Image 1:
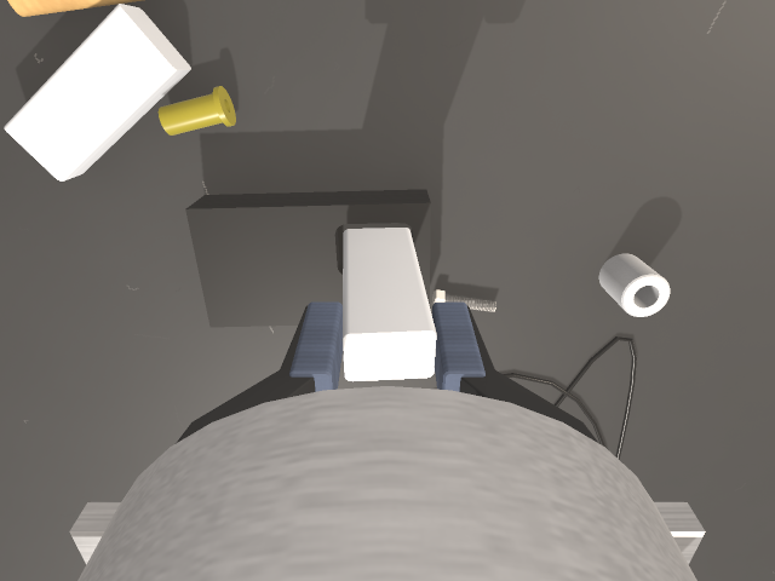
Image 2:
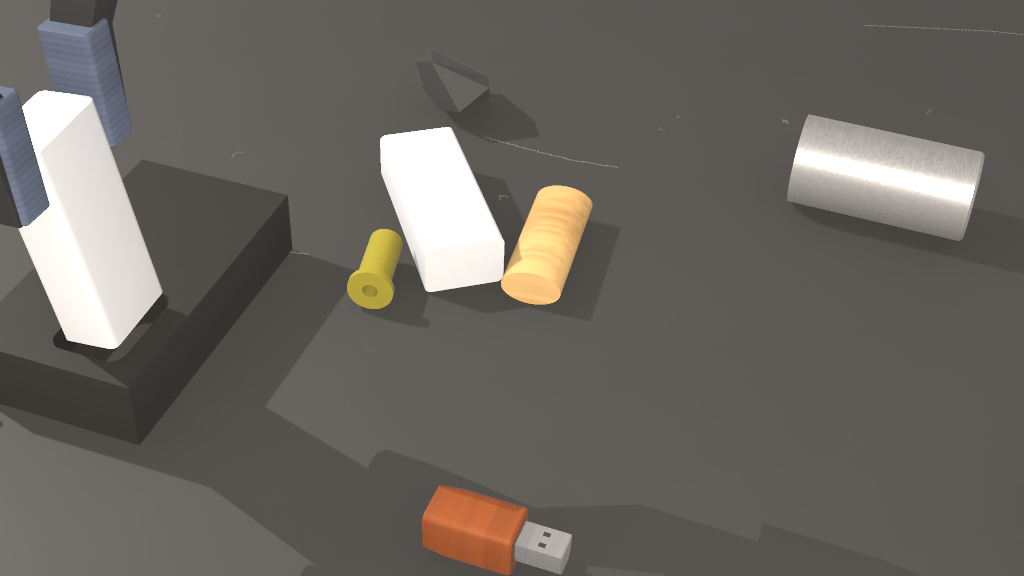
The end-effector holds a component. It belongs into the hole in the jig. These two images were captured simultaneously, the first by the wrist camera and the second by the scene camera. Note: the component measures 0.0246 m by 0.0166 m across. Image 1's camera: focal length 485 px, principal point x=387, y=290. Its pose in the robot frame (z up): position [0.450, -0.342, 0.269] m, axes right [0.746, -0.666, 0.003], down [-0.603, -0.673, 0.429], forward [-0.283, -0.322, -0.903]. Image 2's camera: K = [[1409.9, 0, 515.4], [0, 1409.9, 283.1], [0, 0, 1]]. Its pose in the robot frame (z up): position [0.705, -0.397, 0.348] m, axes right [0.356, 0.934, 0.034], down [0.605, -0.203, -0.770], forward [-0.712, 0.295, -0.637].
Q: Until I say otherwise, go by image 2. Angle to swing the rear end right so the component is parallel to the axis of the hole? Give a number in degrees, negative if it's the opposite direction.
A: 8

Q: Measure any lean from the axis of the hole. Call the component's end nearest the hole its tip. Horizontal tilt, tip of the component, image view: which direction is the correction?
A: Left

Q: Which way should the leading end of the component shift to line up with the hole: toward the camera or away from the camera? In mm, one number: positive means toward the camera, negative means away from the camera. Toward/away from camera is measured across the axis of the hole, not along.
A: -2.2

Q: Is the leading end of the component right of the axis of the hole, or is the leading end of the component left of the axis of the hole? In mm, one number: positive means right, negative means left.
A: 1.1

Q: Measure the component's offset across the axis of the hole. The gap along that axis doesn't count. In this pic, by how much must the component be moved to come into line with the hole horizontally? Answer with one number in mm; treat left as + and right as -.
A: +1.1 mm

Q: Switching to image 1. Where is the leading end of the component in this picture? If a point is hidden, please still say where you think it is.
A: x=377, y=248

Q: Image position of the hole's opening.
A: x=374, y=250

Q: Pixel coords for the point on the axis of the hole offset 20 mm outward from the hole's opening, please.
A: x=373, y=271

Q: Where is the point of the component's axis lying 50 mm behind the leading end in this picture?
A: x=386, y=329

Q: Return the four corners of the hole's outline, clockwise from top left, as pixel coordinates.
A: x=334, y=224, x=413, y=222, x=413, y=275, x=338, y=277

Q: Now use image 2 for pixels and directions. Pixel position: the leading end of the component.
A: x=115, y=314

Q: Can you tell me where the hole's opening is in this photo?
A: x=111, y=320

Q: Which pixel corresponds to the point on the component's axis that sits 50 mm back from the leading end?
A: x=54, y=162

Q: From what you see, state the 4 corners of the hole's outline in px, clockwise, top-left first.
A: x=106, y=278, x=175, y=297, x=117, y=365, x=45, y=344

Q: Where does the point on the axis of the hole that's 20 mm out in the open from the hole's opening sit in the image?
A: x=100, y=262

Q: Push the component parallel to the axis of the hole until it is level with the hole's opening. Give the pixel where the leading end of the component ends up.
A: x=117, y=324

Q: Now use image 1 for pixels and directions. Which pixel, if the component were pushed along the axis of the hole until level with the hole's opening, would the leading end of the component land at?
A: x=377, y=244

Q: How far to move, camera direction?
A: 2.4 mm away from the camera.

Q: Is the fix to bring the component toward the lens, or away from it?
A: Away from the lens, 2.4 mm.
